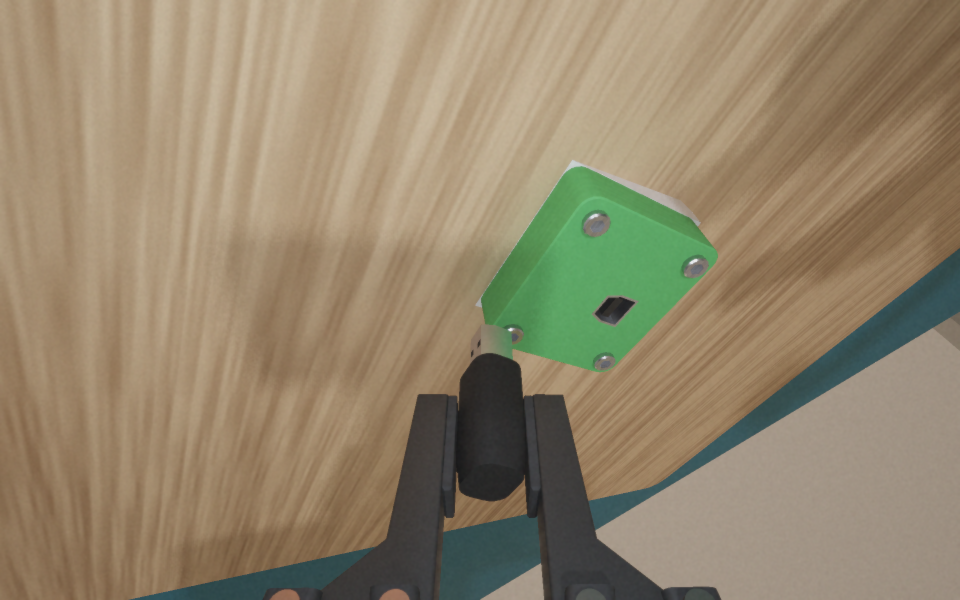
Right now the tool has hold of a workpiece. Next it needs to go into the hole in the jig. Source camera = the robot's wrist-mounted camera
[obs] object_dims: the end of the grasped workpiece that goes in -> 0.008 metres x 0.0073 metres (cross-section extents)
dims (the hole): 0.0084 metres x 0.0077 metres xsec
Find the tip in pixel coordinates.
(489, 336)

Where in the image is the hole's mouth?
(613, 309)

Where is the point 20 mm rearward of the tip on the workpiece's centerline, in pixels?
(490, 403)

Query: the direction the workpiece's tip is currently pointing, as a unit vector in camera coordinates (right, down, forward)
[0.00, -0.65, 0.76]

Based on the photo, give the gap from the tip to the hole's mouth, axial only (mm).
4.8

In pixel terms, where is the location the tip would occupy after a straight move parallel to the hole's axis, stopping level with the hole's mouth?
(487, 322)

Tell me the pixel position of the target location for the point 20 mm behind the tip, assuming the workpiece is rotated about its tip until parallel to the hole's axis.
(503, 405)

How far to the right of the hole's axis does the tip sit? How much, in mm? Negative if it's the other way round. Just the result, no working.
-30.5

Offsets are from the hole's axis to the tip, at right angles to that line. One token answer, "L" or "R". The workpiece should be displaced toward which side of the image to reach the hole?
R

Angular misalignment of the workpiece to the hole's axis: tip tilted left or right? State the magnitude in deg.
7° right

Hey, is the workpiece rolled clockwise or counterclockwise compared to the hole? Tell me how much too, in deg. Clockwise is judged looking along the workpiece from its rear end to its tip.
2° counterclockwise

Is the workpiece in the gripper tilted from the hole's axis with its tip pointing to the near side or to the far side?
Far side

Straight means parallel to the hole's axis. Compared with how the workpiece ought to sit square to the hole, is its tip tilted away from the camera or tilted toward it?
Away from the camera
